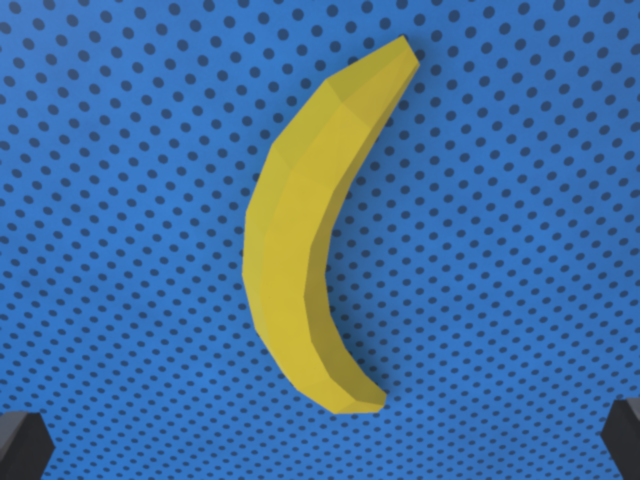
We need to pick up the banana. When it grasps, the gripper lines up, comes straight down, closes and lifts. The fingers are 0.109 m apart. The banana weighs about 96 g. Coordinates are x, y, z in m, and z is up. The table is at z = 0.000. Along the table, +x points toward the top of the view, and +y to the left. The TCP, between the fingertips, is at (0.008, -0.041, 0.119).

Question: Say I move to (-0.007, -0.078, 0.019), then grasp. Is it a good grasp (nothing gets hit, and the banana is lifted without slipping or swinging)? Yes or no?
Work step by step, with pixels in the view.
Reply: Open fingertips: (272, 229) and (568, 223)
Their height above the table: 0.019 m
Way in: a finger hits the banana at (270, 254).
Answer: No

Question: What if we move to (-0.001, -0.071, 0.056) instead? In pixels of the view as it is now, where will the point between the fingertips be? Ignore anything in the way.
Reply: (420, 271)

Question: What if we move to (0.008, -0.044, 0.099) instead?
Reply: (336, 352)

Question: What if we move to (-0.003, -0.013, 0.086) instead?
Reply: (217, 347)
